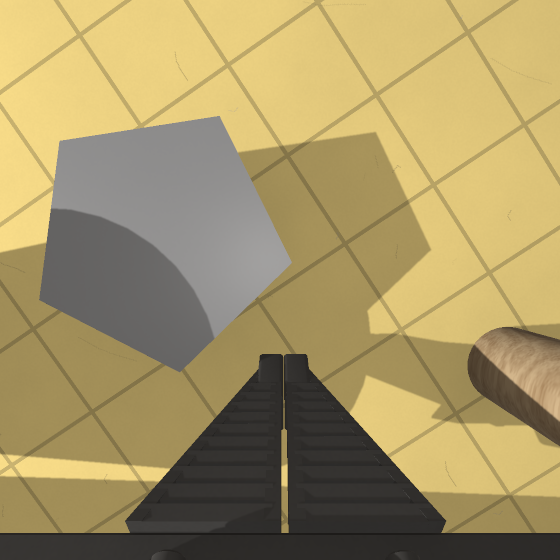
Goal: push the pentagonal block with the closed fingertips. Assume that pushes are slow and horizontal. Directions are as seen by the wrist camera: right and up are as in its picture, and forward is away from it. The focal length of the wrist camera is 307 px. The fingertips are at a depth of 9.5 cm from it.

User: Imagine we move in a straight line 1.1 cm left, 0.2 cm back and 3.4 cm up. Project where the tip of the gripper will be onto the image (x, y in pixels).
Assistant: [246, 259]

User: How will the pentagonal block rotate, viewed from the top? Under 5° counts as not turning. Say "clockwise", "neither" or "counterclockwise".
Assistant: counterclockwise

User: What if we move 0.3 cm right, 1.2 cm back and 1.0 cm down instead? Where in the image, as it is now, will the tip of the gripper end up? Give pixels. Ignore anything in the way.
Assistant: [295, 420]

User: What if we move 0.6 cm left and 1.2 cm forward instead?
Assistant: [267, 359]
